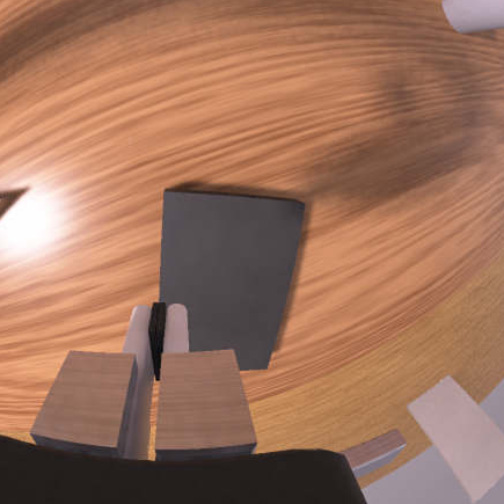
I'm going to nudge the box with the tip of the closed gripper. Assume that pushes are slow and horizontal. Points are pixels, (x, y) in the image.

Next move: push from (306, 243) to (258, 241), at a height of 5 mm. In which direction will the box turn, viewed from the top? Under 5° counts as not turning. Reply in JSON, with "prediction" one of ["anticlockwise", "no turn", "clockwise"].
{"prediction": "anticlockwise"}
